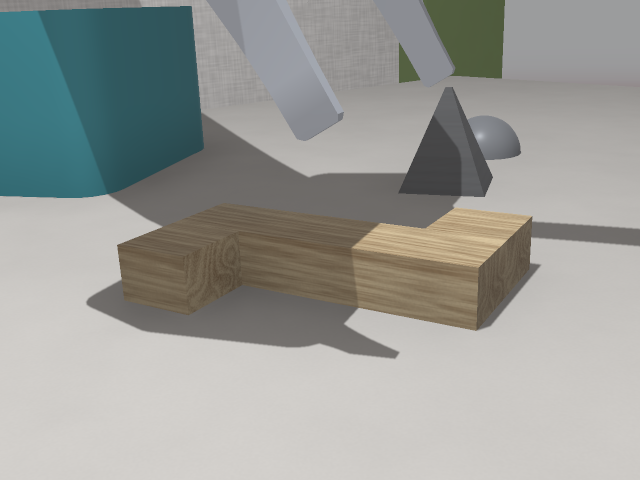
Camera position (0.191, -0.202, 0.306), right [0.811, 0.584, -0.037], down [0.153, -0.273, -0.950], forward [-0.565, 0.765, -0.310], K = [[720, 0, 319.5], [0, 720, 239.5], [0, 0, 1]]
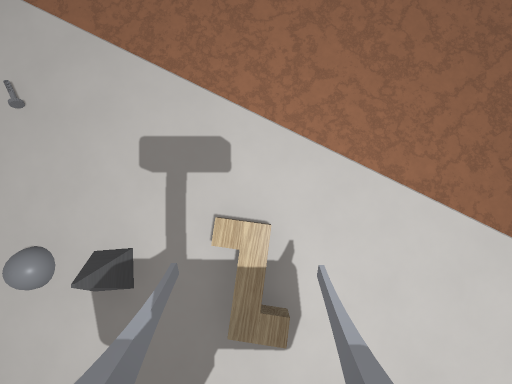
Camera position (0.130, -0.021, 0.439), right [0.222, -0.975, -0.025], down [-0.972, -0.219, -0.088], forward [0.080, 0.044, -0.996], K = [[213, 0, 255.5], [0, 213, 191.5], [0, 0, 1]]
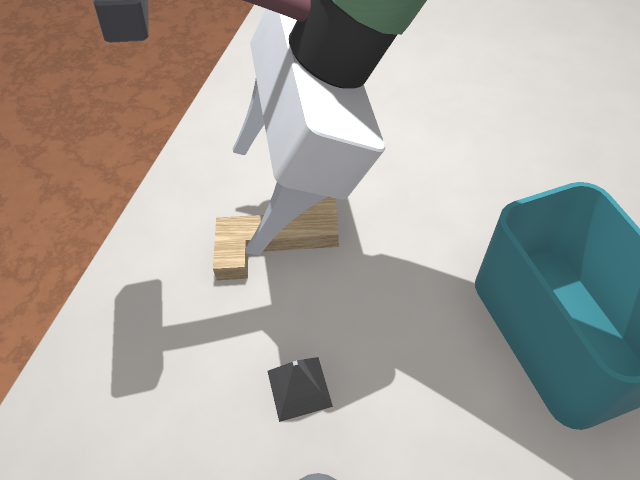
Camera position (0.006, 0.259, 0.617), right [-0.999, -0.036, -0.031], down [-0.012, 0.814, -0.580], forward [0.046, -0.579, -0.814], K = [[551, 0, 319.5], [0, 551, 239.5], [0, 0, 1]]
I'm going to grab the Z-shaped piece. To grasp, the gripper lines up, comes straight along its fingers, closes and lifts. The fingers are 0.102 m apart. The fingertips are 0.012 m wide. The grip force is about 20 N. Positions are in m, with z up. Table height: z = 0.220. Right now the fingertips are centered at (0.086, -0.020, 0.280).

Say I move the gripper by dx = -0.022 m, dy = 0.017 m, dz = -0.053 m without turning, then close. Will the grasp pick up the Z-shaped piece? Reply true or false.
true

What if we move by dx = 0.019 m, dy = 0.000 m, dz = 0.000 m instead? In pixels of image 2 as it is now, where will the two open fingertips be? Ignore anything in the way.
(184, 242) and (322, 244)

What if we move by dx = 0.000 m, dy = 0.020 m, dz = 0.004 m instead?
(149, 262) and (291, 264)
